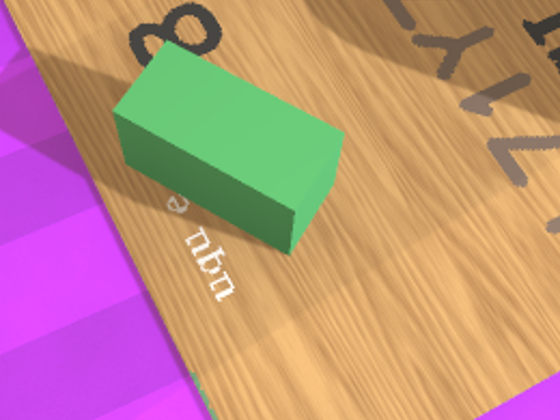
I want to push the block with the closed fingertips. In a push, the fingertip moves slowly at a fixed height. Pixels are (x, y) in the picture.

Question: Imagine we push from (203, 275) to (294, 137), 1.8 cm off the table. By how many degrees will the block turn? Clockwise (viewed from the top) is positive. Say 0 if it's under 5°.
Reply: -46

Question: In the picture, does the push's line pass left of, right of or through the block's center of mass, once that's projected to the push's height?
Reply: Right of it

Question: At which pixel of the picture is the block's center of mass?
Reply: (228, 149)

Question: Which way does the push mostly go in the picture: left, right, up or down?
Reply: up
